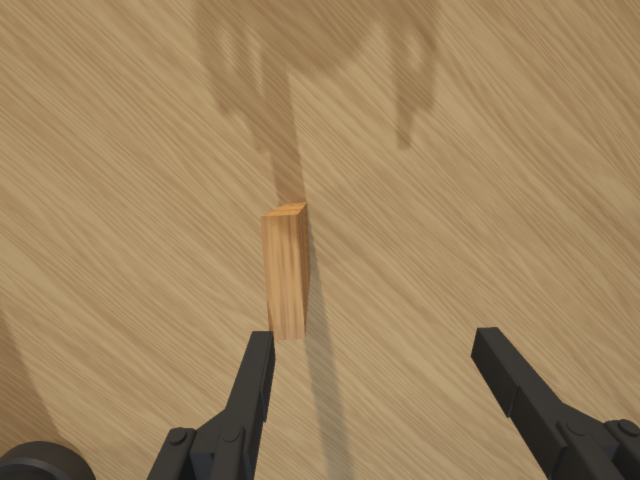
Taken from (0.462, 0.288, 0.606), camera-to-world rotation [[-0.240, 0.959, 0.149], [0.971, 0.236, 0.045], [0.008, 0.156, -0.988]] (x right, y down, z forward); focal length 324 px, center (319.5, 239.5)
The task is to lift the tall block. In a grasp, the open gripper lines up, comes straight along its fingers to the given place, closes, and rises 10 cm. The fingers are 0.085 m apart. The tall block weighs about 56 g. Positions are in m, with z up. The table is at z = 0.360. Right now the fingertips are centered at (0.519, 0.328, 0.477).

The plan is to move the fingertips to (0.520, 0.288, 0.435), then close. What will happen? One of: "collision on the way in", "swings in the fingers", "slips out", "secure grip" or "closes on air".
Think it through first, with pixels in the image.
Open fingertips: (214, 294) and (369, 291)
Their height above the table: 0.075 m
Way in: clear.
The fingers overlap it by 0.041 m from their tips.
Width at the pads: 0.015 m
Once gripped, the pads press on it head-on.
Weight: about 56 g
Center of mass: (293, 252)
The pads can hold that.
Answer: secure grip

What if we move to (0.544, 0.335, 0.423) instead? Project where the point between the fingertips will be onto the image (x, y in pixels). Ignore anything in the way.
(360, 342)

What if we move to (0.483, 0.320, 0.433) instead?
(365, 242)

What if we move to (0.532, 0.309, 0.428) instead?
(323, 316)

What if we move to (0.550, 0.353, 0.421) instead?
(385, 356)

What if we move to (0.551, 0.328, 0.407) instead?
(342, 337)

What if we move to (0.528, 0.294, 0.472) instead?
(294, 339)

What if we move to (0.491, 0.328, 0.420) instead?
(370, 254)

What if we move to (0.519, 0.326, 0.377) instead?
(348, 279)
